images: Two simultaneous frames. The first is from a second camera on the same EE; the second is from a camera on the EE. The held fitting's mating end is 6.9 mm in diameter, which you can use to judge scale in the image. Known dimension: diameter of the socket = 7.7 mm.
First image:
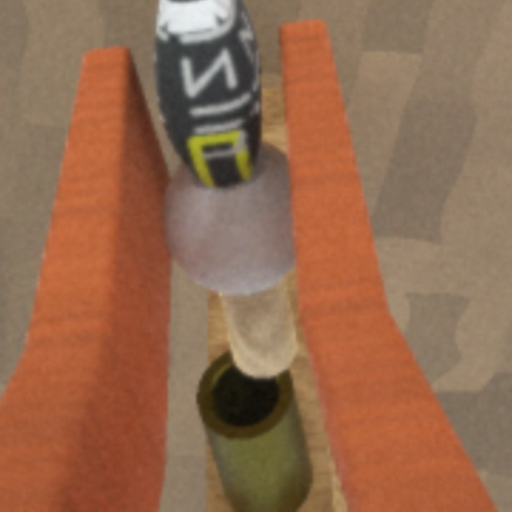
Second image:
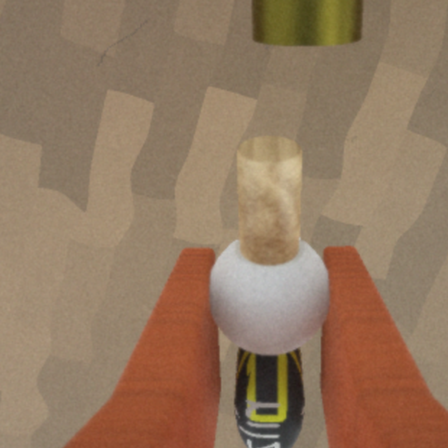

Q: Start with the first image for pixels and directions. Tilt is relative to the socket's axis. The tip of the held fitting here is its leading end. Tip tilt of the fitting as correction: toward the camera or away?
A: As correction, the tip should be tilted 7° away from the camera.
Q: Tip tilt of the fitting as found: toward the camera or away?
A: As found, the tip is tilted 7° toward the camera.
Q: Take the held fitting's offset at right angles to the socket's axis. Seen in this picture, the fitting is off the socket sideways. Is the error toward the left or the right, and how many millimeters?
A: Toward the right, 3.3 mm
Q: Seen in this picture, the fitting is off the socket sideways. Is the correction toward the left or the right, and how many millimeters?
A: Toward the left, 3.3 mm
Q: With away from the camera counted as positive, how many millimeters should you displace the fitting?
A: 3.4 mm
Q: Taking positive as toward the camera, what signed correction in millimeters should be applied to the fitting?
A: -3.4 mm
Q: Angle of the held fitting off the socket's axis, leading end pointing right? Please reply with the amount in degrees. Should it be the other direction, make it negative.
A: -2
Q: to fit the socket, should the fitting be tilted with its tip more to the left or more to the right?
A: right
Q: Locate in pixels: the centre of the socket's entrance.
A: x=244, y=391
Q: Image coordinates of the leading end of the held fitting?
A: x=265, y=350
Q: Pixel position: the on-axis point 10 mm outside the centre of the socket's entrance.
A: x=229, y=337
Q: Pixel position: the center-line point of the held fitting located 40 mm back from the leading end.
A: x=202, y=38
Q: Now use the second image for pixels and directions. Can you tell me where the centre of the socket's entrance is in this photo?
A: x=306, y=38
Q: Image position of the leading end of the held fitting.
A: x=269, y=148
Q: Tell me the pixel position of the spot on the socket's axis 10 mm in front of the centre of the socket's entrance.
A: x=305, y=132
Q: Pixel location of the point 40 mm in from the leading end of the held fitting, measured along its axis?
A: x=269, y=408
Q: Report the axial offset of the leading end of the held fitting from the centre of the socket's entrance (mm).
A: 10.9 mm
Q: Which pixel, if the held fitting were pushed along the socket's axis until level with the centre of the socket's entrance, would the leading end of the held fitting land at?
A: x=268, y=42
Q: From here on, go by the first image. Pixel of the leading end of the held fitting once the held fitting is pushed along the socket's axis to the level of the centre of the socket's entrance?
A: x=280, y=409
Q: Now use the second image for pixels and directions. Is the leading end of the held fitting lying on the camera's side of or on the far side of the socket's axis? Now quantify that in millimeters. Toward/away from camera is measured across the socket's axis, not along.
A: camera's side, 2.7 mm
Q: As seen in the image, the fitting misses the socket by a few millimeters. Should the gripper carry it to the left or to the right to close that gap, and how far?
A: To the right, 3.8 mm
